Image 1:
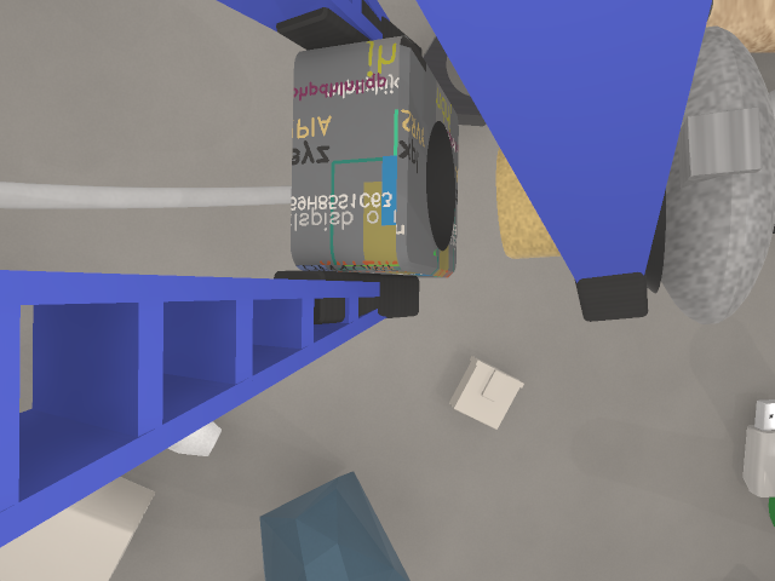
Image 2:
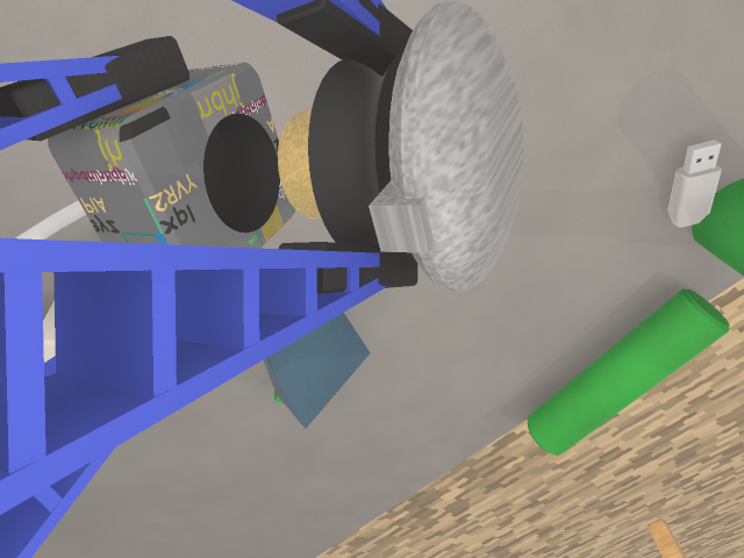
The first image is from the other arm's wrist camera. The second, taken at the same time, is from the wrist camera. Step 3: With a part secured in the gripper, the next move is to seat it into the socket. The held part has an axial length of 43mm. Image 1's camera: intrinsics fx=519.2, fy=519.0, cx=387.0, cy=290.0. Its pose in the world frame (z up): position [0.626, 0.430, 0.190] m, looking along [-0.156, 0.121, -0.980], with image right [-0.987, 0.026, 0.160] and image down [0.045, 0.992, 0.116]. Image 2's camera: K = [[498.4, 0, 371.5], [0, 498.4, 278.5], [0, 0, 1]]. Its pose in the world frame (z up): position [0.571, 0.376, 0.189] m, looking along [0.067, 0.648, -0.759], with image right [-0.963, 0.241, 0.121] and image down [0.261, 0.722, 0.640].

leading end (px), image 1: [505, 201]
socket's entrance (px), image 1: [442, 187]
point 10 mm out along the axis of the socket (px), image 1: [493, 184]
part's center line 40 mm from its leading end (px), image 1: [733, 179]
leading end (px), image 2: [310, 165]
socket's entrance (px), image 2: [245, 174]
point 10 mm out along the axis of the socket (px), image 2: [284, 173]
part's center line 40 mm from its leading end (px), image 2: [490, 153]
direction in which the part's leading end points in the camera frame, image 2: [-0.88, -0.05, 0.47]
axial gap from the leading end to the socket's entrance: 11.4 mm
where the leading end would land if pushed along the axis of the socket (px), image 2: [268, 166]
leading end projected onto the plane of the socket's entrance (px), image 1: [451, 203]
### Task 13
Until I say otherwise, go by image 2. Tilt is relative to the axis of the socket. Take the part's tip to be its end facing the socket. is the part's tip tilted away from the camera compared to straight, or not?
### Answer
yes
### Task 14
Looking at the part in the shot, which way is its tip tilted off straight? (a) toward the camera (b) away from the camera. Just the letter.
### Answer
b
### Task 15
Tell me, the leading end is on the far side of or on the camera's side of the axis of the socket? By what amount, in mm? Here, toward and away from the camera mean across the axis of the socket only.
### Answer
far side, 8.3 mm
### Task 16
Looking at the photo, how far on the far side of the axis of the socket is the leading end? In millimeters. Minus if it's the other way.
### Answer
8.3
